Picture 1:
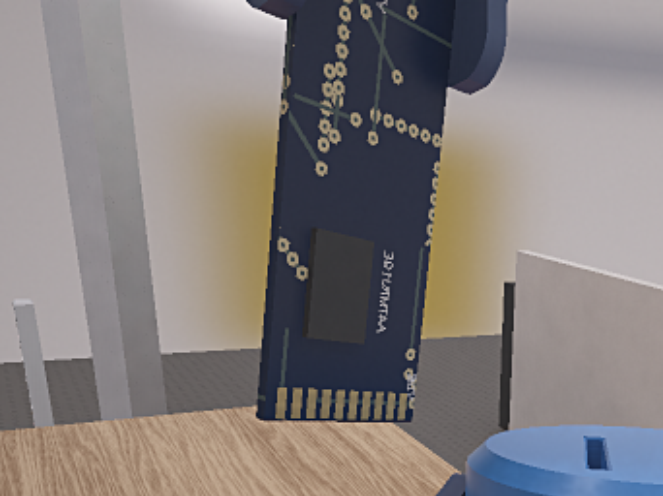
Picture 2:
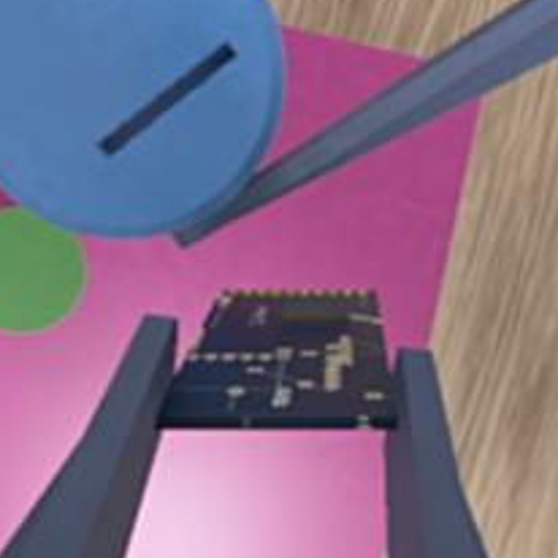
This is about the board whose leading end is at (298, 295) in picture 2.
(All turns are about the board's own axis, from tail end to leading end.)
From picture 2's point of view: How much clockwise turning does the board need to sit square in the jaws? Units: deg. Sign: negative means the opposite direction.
8
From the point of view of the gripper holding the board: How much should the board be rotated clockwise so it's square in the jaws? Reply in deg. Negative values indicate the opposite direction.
8
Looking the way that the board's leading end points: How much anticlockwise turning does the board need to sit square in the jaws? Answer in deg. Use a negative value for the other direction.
-8
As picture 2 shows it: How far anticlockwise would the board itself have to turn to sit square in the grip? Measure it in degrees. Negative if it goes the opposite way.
-8
